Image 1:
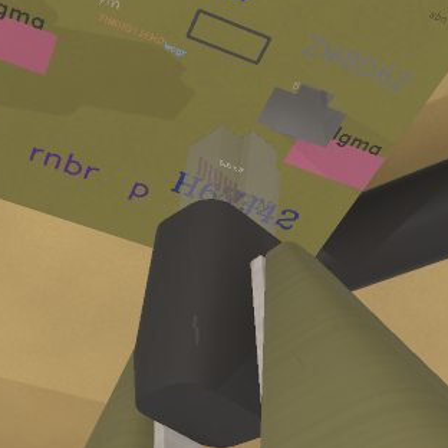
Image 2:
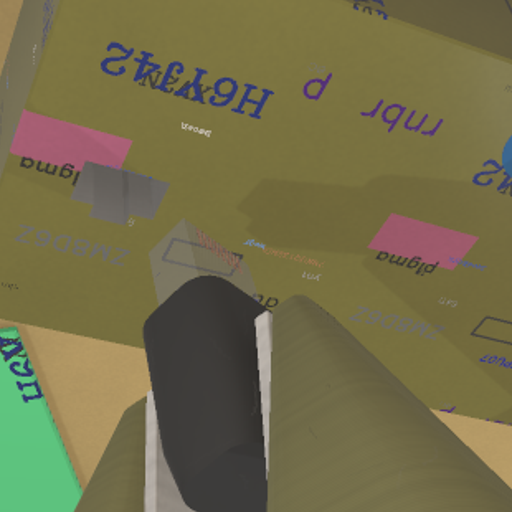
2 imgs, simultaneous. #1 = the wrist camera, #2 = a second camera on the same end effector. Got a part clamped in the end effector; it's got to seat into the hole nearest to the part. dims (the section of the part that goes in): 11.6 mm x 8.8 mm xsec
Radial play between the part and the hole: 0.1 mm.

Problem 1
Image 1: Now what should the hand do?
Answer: Tilt the part's back end 5 degrees right and 8 degrees closer to the camera, pivoting on its tip. Roll it 22 degrees counterclockwise, as seen from its back end. Move the part 9.5 mm right and 2.3 mm farther from the camera. Then guide it straight in.
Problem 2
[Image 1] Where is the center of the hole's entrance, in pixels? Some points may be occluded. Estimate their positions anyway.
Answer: x=301, y=118
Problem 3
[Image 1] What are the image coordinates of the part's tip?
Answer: x=235, y=157
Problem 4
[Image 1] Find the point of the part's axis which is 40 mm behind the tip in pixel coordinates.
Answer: x=203, y=412
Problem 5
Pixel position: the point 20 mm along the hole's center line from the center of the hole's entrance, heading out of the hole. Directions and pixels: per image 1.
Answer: x=306, y=207
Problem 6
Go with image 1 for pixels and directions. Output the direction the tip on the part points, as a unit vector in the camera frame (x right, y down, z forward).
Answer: [0.12, -0.82, 0.56]
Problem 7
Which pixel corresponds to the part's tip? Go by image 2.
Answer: x=198, y=257
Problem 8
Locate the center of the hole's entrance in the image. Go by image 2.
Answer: x=120, y=191
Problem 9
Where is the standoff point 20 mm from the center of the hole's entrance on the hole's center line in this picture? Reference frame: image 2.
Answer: x=124, y=298
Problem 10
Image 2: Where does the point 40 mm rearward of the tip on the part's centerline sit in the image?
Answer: x=258, y=490
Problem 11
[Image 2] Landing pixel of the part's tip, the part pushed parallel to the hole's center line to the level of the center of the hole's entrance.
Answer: x=191, y=196
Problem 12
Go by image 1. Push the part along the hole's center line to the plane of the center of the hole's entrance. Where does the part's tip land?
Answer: x=236, y=107
